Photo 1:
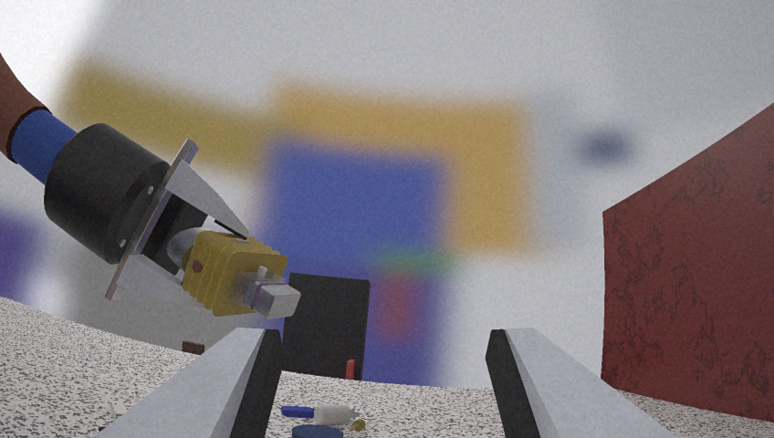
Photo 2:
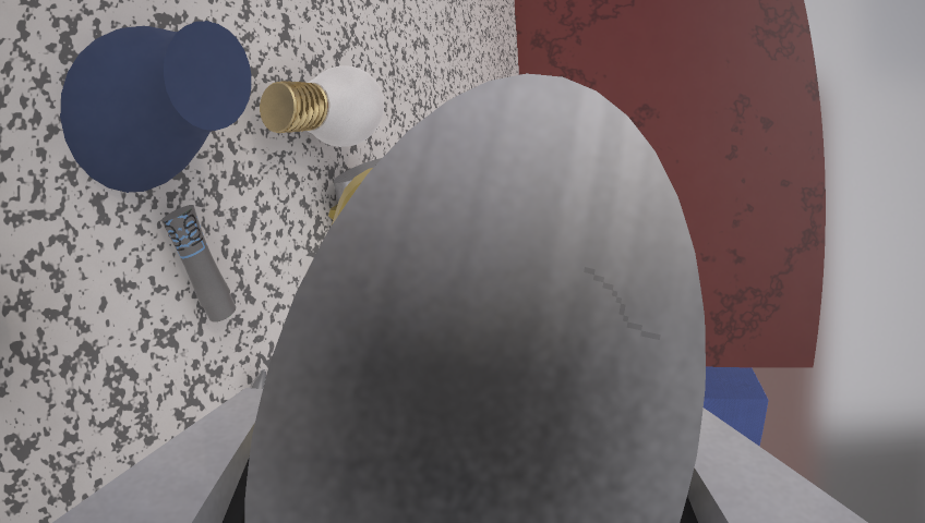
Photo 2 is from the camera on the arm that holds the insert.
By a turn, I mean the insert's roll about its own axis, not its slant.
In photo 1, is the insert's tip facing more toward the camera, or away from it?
Toward
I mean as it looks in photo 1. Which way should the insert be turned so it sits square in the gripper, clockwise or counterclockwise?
Clockwise
